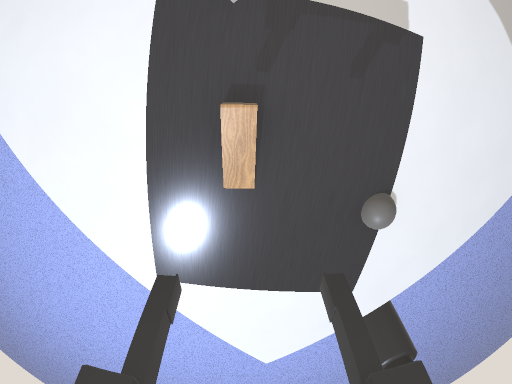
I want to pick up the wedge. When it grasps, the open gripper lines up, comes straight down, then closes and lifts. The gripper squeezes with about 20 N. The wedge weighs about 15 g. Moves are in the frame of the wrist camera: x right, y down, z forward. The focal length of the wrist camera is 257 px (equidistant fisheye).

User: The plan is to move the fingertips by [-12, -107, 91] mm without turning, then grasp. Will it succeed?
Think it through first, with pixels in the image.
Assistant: Open fingertips: [199, 109] and [277, 108]
Their height above the table: 5 mm
Way in: clear.
The fingers overlap it by 16 mm from their tips.
Width at the pads: 27 mm
Once gripped, the pads press on it head-on.
Weight: about 15 g
Center of mass: [239, 137], 25 mm horizontally from the middle of where it's gripped
The pads can hold that.
Answer: Yes.
